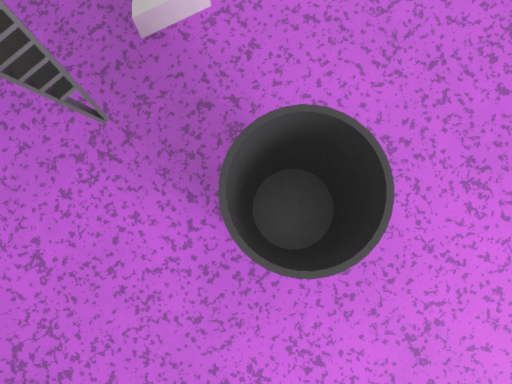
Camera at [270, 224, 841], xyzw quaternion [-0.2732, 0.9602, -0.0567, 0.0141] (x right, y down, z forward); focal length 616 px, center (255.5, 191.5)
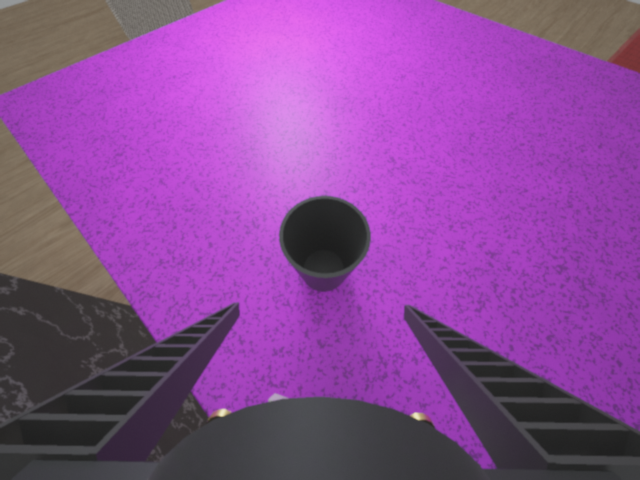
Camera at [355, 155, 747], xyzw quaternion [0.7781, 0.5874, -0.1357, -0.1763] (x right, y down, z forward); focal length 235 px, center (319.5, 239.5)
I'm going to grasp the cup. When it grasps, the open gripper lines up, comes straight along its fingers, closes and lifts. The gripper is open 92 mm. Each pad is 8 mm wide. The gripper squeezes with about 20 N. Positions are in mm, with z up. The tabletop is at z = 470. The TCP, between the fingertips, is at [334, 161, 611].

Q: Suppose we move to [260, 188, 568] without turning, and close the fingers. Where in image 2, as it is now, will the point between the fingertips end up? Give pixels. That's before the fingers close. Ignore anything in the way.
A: [327, 225]

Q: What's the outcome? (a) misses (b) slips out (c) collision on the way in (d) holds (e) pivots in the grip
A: d

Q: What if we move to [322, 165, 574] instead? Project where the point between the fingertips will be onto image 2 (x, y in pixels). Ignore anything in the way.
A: [322, 300]

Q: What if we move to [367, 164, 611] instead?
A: [344, 372]
